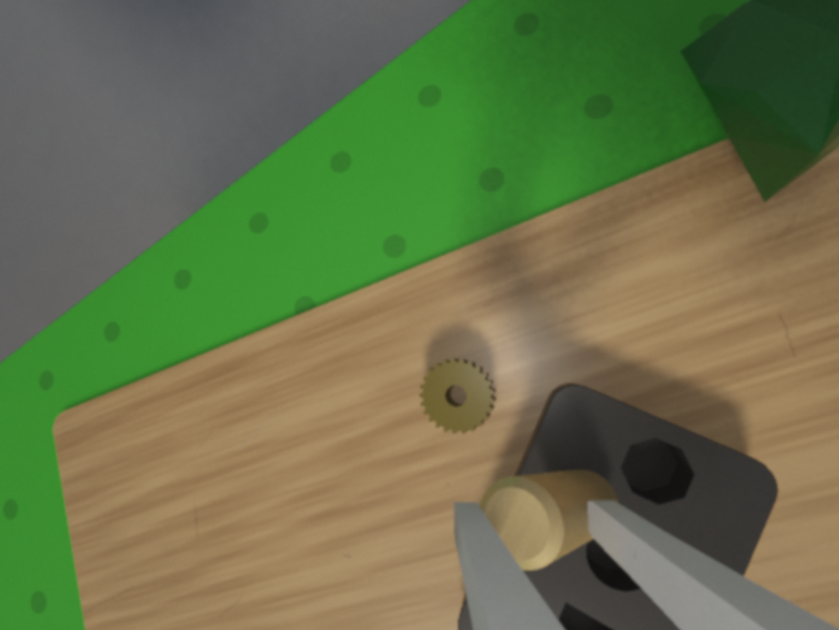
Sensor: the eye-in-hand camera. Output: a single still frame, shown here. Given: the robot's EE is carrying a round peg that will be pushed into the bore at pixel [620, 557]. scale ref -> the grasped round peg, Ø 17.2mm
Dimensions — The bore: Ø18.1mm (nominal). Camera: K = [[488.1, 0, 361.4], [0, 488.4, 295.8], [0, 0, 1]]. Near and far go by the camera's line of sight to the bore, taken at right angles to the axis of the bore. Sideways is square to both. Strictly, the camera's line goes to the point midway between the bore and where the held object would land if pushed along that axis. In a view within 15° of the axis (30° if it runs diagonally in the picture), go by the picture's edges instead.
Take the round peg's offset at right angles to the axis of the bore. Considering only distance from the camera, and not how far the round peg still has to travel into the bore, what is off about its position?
It is too close to the camera

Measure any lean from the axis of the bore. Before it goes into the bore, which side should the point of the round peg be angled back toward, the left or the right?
It should be angled back toward the left.

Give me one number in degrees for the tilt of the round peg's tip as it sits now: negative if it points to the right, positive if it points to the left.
-14.0°

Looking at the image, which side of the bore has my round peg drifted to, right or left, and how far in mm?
Left, 1.0 mm

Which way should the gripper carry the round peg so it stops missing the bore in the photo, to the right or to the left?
It should carry it to the right.

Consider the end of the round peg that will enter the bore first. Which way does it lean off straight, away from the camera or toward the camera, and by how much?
Away from the camera, 15.1°

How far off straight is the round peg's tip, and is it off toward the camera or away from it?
15.1°, away from the camera
